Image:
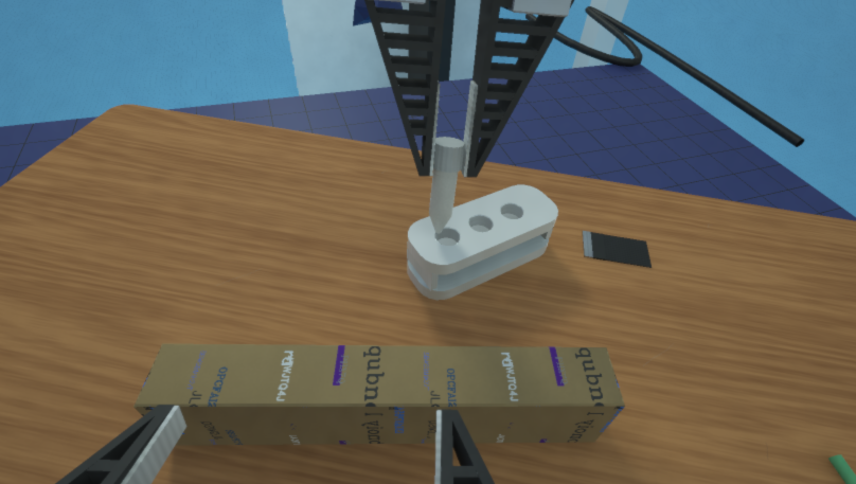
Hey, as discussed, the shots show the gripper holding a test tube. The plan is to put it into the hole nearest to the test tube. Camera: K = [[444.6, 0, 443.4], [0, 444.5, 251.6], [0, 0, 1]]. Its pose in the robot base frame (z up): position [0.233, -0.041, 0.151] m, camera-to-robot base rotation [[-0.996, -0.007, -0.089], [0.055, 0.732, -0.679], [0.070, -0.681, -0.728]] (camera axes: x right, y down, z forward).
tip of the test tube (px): x=438, y=231
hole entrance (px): x=447, y=236
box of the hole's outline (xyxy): [435, 227, 460, 245]
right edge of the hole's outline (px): x=460, y=237
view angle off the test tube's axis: 60°
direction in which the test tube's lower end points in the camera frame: [-0.11, 0.84, 0.53]
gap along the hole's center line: 1 mm
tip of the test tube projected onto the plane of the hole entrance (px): x=437, y=234
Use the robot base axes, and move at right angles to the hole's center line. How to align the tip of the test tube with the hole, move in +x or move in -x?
-x
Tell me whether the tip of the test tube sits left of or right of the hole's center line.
left
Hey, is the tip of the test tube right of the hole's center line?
no
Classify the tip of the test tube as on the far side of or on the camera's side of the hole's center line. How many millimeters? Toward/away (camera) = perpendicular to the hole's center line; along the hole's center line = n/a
1 mm to the far side
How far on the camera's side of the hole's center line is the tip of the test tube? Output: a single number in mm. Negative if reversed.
-1
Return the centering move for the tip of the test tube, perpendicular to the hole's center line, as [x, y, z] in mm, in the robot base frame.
[-4.0, 1.1, 0.0]
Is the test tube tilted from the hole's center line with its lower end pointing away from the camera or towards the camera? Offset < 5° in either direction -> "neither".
towards
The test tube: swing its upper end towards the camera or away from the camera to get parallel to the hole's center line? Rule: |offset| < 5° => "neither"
towards
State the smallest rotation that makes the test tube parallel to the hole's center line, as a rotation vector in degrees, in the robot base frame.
[-14, 3, 0]
